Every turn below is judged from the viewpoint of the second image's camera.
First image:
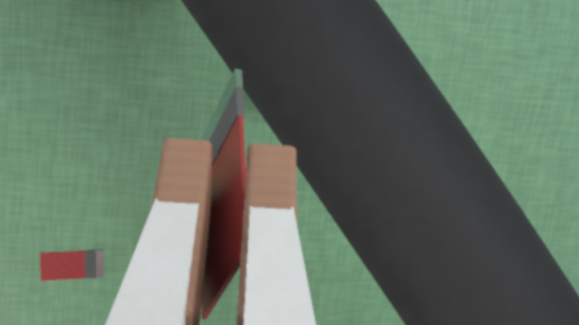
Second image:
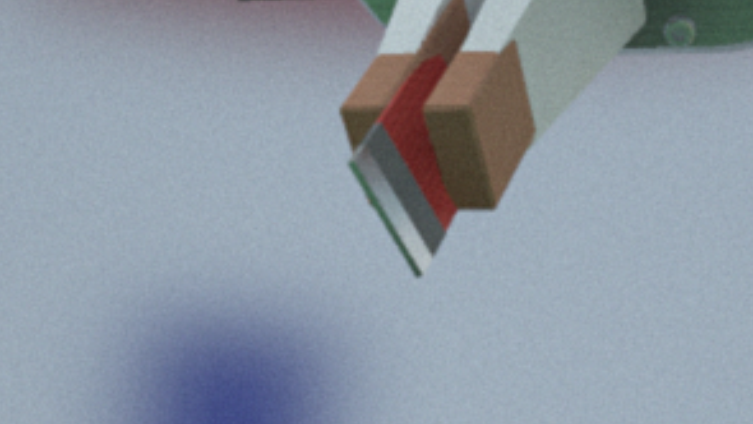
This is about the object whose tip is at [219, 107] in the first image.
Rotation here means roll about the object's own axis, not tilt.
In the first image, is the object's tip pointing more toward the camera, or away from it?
Away
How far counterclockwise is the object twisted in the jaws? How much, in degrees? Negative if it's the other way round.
19
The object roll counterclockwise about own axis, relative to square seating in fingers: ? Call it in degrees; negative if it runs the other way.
19
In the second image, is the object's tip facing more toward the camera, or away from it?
Toward
